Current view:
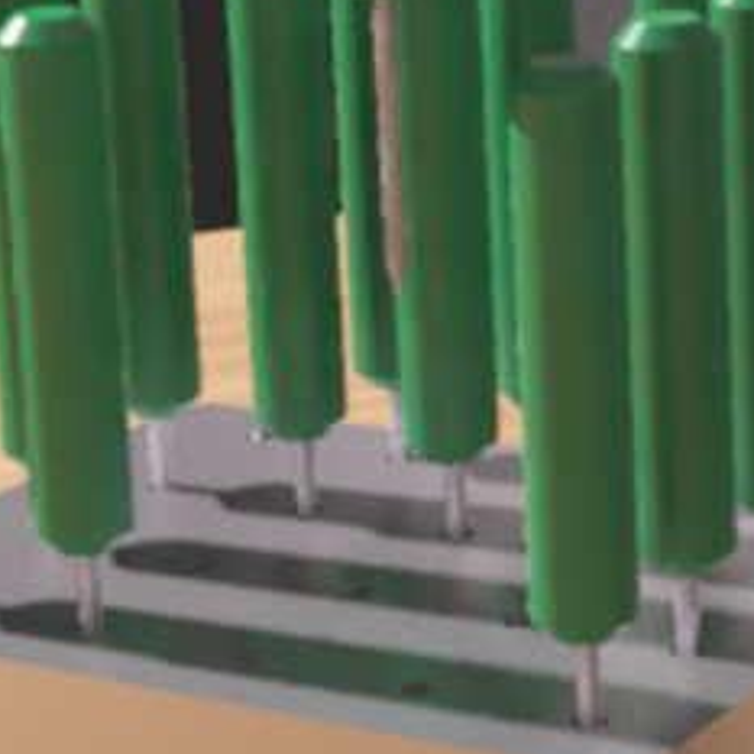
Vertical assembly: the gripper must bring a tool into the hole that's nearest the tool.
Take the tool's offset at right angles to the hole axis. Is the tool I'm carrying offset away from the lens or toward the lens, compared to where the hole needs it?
It's offset toward the lens.
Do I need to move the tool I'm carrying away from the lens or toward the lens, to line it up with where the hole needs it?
I need to move it away from the lens.
